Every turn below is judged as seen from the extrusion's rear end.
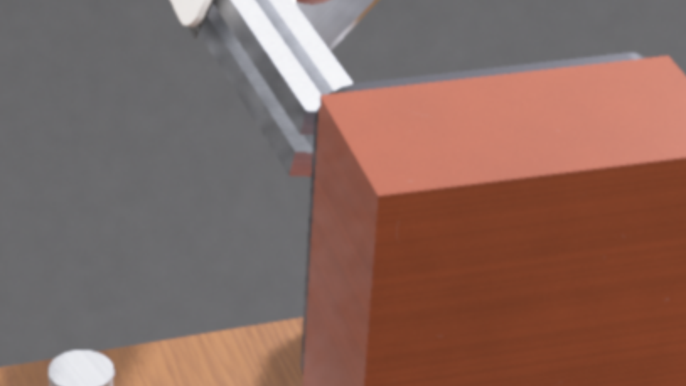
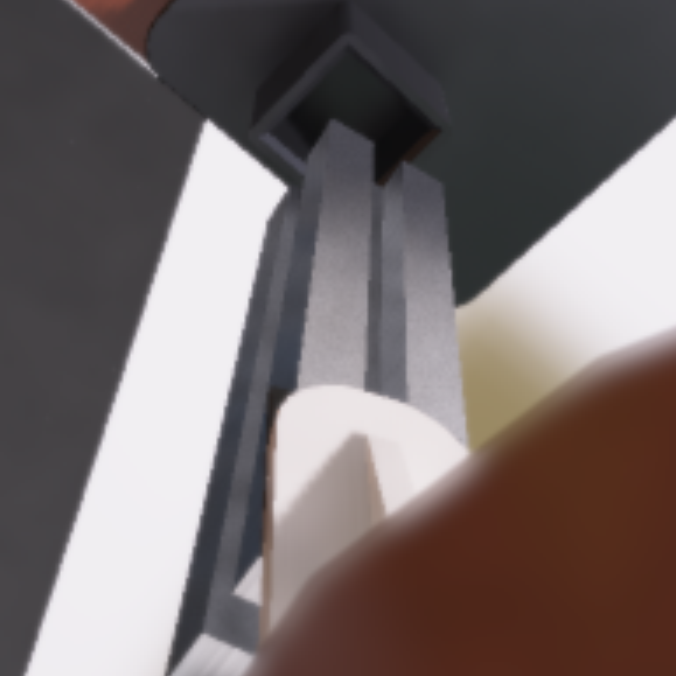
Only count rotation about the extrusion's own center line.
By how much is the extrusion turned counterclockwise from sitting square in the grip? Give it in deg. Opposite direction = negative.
-11

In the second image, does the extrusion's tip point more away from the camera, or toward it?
Away
